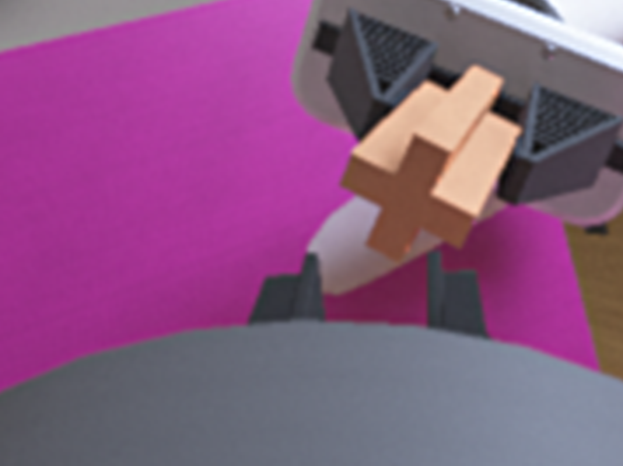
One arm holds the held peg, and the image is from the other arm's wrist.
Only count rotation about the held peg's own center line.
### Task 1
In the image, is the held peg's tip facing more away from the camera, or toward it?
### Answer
Toward
